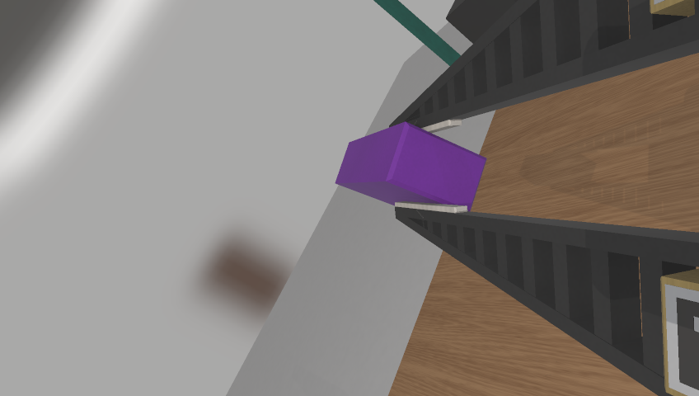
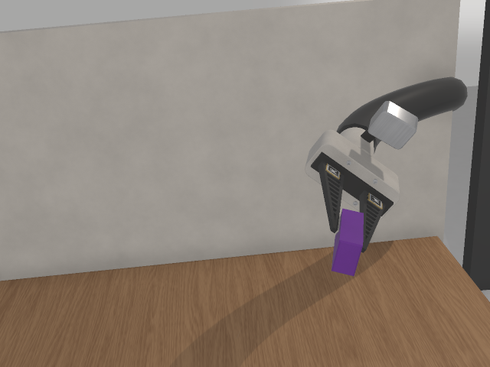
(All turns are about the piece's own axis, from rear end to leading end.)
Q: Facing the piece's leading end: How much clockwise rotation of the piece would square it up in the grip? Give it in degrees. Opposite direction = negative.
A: 24
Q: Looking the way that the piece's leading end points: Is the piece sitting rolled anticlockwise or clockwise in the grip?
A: clockwise
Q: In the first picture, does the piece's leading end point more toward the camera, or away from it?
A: away
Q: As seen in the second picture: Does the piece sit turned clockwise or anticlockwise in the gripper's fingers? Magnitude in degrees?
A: 24 degrees anticlockwise
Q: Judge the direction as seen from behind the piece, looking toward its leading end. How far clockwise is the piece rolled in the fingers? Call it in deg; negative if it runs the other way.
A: 24
